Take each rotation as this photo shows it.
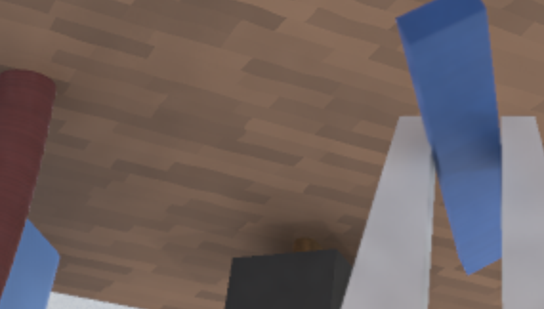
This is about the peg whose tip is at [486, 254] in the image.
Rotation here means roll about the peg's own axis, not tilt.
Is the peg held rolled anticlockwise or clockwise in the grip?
Anticlockwise
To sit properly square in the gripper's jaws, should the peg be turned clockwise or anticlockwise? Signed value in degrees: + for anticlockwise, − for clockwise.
-27
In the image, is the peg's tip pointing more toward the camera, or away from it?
Away
